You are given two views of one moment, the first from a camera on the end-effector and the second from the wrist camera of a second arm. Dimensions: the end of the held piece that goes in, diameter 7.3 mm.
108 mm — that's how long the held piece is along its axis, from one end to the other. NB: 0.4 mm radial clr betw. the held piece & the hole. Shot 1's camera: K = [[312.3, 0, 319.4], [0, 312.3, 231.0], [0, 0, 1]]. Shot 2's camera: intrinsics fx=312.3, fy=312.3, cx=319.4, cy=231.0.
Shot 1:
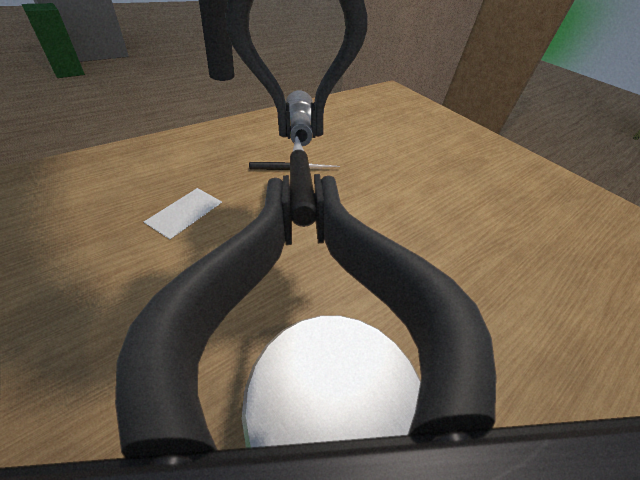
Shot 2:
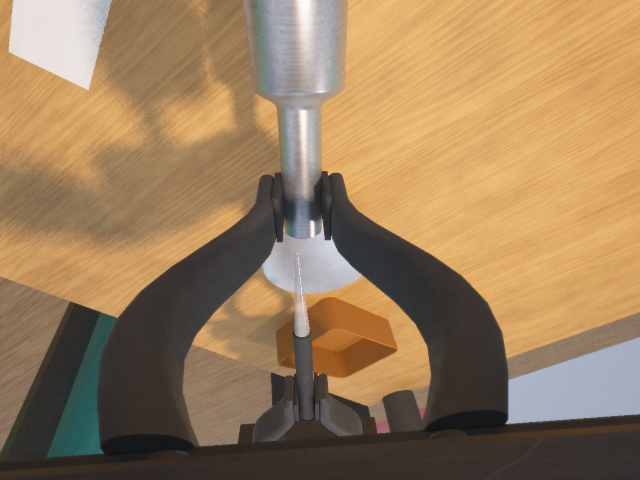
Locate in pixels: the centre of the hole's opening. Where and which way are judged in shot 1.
(301, 135)

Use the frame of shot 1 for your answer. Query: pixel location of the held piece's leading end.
(296, 137)

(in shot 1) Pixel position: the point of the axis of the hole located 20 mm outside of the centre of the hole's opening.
(301, 143)

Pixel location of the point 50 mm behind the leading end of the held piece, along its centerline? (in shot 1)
(299, 161)

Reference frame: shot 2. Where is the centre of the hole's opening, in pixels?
(303, 230)

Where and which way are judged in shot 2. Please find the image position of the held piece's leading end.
(296, 251)

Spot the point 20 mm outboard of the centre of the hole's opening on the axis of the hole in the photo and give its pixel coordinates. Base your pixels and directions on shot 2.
(304, 271)

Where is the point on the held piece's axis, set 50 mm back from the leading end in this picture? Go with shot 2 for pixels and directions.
(302, 340)

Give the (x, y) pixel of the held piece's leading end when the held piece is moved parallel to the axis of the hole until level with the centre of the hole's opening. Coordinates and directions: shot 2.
(295, 231)

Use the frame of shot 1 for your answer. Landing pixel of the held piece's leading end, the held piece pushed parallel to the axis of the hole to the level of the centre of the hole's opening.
(296, 134)

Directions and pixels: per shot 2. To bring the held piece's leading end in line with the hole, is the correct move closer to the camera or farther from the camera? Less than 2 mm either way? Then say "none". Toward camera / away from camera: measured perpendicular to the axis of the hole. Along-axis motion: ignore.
none

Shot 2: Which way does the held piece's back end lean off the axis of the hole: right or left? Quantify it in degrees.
Right, 1.0°

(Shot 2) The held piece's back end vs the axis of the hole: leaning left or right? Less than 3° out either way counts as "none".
none

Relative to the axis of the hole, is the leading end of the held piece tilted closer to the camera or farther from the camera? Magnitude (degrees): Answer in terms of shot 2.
Farther, 0.4°

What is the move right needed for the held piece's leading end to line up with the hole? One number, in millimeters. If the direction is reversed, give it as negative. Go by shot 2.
+3

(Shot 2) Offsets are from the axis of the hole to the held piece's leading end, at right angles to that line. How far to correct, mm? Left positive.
-3 mm

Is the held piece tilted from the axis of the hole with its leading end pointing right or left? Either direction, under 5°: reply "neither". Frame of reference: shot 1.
neither
